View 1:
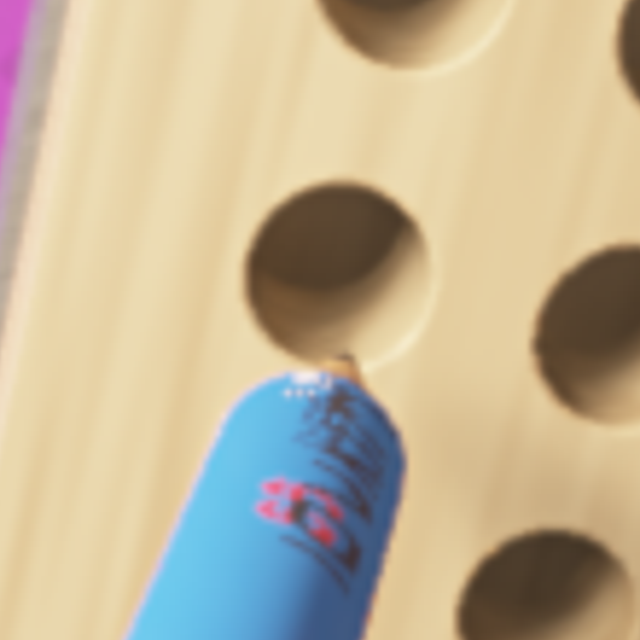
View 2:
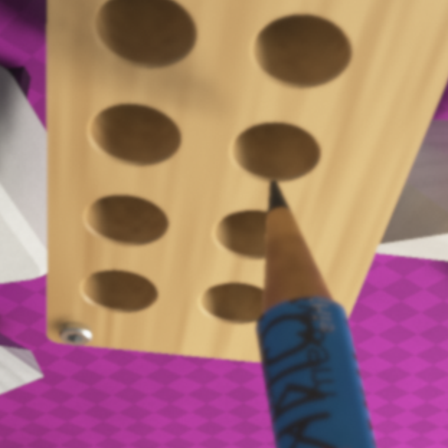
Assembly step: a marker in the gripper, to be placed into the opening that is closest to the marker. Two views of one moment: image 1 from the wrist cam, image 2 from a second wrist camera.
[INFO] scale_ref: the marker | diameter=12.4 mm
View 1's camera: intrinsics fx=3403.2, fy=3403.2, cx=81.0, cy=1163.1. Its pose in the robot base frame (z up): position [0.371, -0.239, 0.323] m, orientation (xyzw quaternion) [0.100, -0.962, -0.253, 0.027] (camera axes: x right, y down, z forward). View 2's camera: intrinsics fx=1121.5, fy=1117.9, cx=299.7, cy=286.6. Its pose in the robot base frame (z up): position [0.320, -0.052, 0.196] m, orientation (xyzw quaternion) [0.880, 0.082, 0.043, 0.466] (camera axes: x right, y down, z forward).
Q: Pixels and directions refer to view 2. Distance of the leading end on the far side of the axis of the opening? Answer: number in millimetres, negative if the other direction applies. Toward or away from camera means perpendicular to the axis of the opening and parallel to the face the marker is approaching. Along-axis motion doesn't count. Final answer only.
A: -3.4
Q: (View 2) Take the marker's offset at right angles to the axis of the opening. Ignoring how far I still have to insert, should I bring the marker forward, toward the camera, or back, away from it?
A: I should bring it back.
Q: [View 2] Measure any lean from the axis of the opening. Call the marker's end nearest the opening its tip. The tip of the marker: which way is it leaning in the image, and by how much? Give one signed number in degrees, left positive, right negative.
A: 10°
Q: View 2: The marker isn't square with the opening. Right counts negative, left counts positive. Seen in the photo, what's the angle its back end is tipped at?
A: -10°
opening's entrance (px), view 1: x=339, y=278
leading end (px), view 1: x=346, y=361
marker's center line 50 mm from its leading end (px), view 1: x=260, y=605
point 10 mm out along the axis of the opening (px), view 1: x=349, y=317
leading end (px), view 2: x=273, y=183
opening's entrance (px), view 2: x=275, y=153
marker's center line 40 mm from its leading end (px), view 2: x=321, y=427
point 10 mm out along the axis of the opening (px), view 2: x=274, y=204
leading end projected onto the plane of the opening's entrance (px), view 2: x=274, y=138
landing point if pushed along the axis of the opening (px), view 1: x=338, y=326
